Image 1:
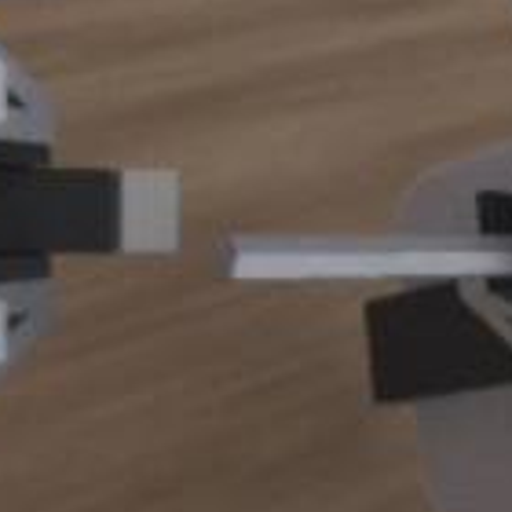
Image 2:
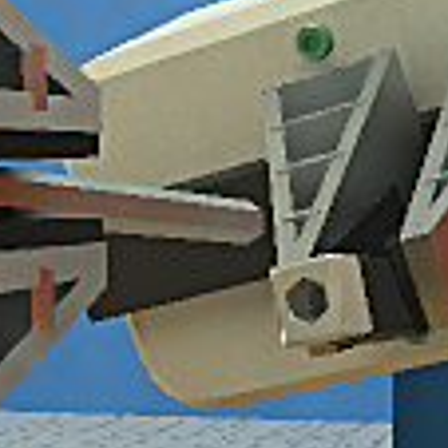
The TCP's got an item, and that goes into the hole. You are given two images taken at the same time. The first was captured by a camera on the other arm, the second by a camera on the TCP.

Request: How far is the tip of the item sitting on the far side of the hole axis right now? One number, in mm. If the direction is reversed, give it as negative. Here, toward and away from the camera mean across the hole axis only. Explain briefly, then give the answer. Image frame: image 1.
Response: Image 1: tip at [221, 260], hole at [154, 211]
Image 2: tip at [248, 222], hole at [306, 300]
Let g be the gap along the axis, d the offset away from image 1's camera, and s the offset downward in image 1
s ≈ 4.0 mm
In image 1 it looks 5.3 mm out along the axis: 0.81 g - 0.58 d + 0.01 s = 5.3
In image 2 it looks -7.0 mm across the axis (down is positive): 0.98 d + 0.21 s = -7.0
Solving: g = 0.8 mm, d = -8.0 mm
Answer: -8.0

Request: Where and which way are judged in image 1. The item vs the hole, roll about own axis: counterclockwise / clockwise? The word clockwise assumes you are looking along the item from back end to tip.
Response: clockwise

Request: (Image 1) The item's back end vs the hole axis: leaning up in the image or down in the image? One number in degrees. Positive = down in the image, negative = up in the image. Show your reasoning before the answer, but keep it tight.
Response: Tip at [221, 260]
30 mm back along its center line: [480, 256]
If it were straight, that would be at [478, 253]
The difference has a component of 3.1 px down in the image
At about 10.91 px/mm, that's 3.1 / 10.91 = 0.3 mm
Its back end leans asin(0.3 / 30) = 1° that way, so its tip points up in the image
Answer: 1

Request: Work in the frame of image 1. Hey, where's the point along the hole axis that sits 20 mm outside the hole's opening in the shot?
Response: [332, 211]

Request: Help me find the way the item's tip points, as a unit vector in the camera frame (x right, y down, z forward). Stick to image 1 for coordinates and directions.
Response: [-0.81, -0.01, -0.59]

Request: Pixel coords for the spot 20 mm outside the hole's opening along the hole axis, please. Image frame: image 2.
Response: [198, 299]

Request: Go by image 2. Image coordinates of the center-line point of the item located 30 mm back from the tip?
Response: [60, 201]

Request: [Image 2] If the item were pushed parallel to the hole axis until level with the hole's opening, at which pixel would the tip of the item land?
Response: [252, 223]

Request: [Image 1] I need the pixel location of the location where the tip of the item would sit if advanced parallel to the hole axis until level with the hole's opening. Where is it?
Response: [214, 260]

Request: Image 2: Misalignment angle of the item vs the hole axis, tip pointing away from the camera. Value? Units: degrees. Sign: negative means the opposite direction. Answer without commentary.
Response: -1
